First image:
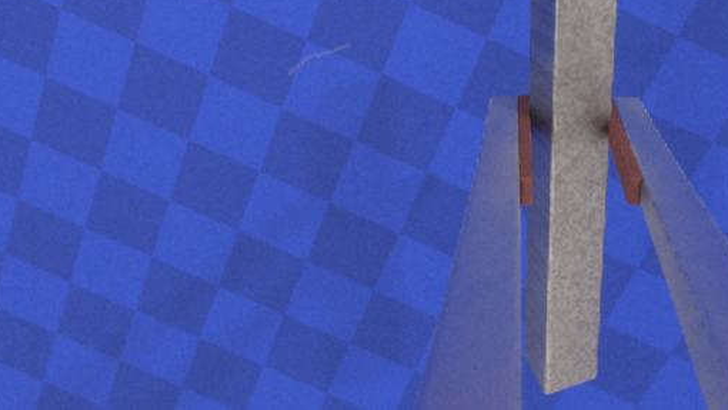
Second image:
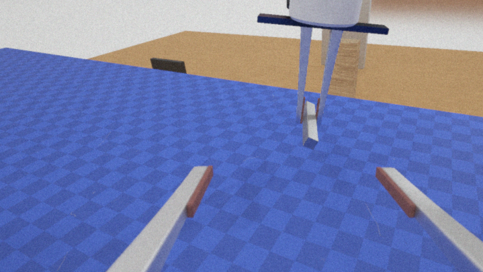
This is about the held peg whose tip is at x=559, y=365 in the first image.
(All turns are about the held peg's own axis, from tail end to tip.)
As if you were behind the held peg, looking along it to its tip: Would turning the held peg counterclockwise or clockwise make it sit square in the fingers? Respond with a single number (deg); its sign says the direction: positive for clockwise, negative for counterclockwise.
21
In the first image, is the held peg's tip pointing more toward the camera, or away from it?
Away
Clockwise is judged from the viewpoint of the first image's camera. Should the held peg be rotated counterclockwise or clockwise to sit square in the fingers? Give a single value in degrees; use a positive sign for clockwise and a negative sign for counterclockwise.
21
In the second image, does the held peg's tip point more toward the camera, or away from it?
Toward
